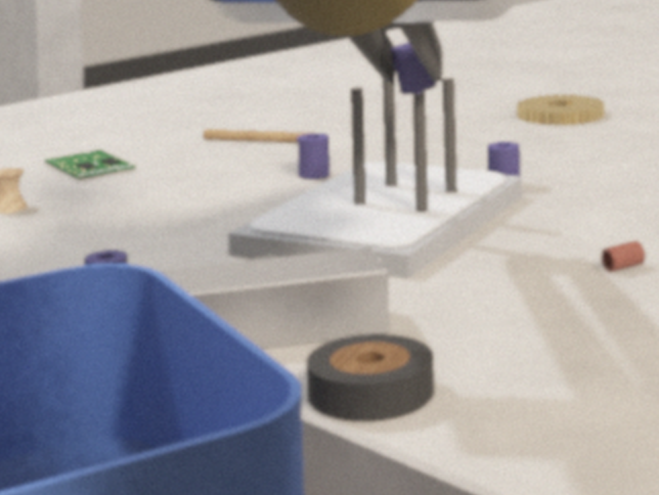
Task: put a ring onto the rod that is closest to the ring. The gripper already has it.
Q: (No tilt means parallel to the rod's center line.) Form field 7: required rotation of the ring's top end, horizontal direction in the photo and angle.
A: Right, 11°
